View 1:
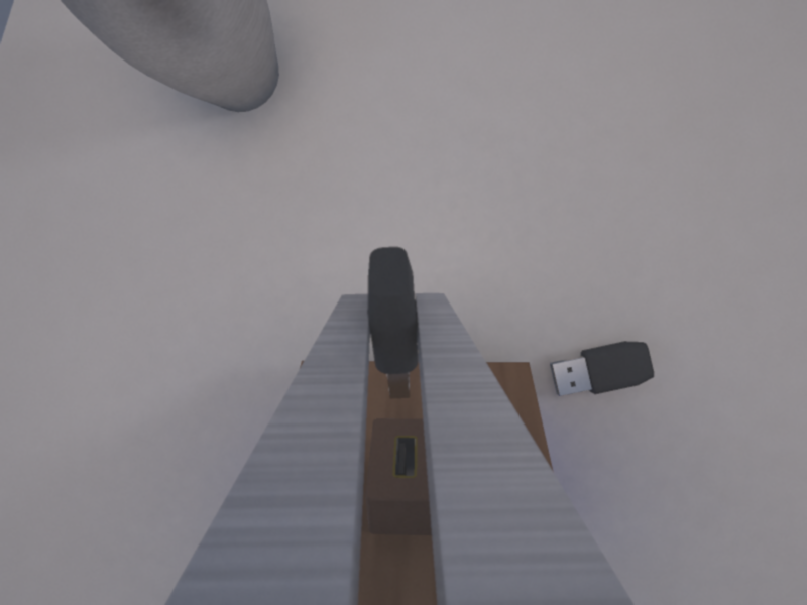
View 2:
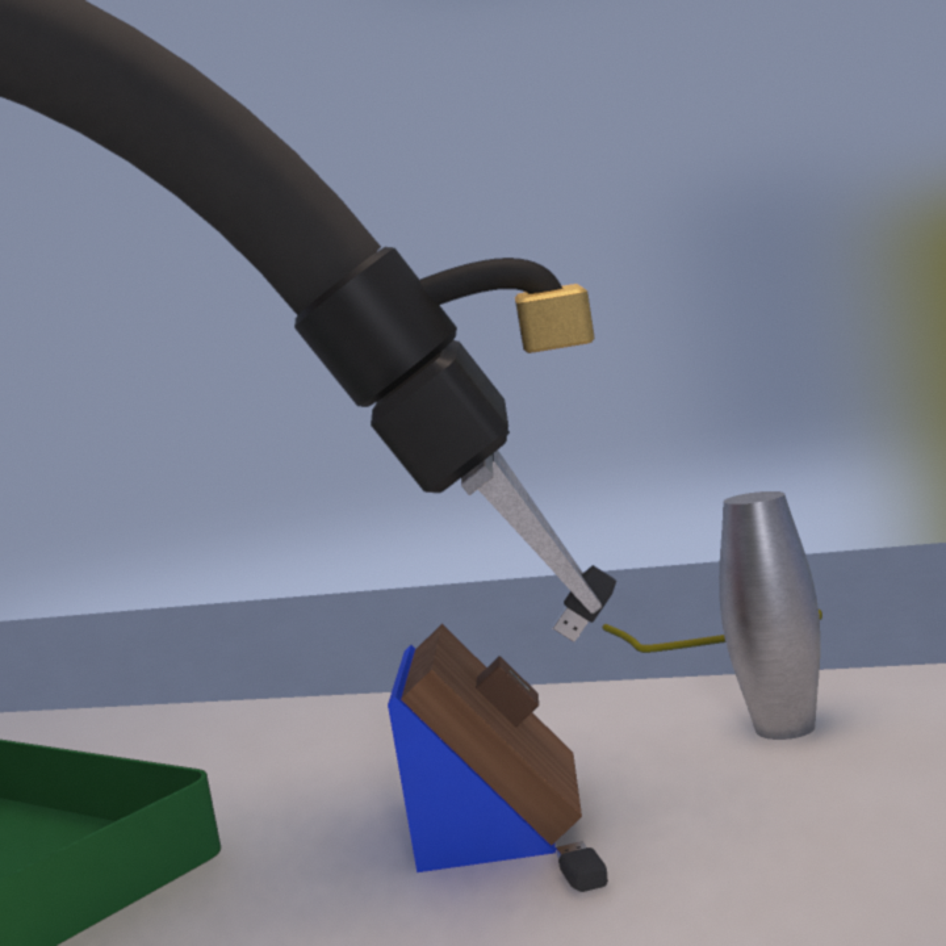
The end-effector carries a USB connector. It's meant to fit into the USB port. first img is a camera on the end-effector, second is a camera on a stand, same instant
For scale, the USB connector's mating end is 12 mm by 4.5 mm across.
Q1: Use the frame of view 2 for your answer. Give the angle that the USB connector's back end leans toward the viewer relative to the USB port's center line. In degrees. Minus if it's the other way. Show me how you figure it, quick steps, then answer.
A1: If it were straight, the USB connector would be seen about 81° from end-on
It's seen about 80° from end-on
Its back end leans 81 - 80 = 1° toward the viewer, so its tip points away from the viewer
=> 1
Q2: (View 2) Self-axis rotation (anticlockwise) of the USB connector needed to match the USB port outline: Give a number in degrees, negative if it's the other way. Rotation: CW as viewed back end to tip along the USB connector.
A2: -3
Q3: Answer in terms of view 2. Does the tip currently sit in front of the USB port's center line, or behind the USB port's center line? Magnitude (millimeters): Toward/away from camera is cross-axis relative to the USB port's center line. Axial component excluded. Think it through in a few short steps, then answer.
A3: View 2: tip at (563, 634), USB port at (519, 680)
View 1: tip at (399, 376), USB port at (405, 455)
Let g be the gap along the axis, d the offset away from view 2's camera, and s the offset downward in view 2
s ≈ -1.3 mm
In view 2 it looks 28.7 mm out along the axis: 0.98 g + 0.2 d = 28.7
In view 1 it looks -0.8 mm across the axis (right is positive): -0.96 d + 0.26 s = -0.8
Solving: g = 29.2 mm, d = 0.5 mm
=> 0.5 mm behind
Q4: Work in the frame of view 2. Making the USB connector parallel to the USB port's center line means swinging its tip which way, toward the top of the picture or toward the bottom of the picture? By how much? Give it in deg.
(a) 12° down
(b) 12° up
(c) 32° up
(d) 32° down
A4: b
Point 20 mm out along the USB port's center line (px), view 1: (403, 401)
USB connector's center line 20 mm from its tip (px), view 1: (393, 319)
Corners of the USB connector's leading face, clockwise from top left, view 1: (389, 356), (408, 355), (410, 398), (389, 399)
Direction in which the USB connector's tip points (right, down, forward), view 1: [0.06, 0.68, 0.73]
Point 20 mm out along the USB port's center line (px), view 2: (550, 650)
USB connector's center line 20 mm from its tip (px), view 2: (587, 598)
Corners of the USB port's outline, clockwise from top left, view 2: (509, 669), (528, 687), (528, 690), (509, 672)
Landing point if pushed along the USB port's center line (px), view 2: (517, 677)
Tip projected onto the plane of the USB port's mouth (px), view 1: (402, 459)
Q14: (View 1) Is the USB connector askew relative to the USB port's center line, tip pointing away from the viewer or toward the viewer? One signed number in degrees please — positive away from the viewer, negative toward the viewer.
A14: 12
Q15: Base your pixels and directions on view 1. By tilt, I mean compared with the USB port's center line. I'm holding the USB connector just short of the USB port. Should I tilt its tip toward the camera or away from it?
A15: Toward the camera.
